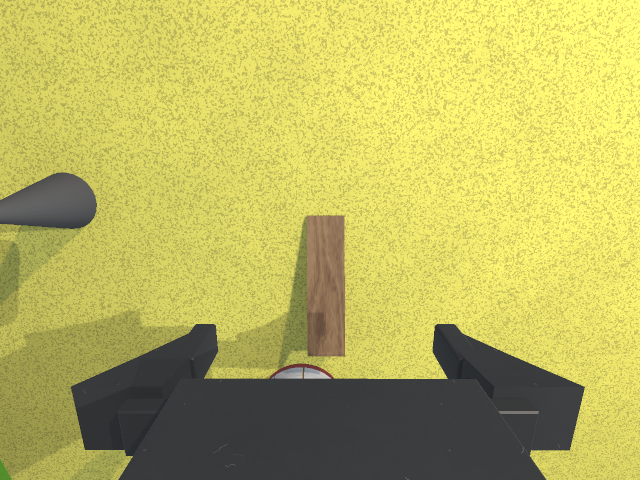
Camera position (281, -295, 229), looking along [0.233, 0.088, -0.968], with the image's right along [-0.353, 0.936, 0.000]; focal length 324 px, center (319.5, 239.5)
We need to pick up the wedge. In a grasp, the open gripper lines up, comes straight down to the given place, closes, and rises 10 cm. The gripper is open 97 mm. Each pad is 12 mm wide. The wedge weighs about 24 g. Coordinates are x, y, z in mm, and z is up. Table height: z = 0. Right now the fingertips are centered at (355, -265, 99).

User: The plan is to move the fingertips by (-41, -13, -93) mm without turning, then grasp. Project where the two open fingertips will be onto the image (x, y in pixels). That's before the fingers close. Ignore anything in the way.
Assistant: (257, 210) and (396, 210)

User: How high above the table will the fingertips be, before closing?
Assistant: 6 mm

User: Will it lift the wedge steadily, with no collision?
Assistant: No
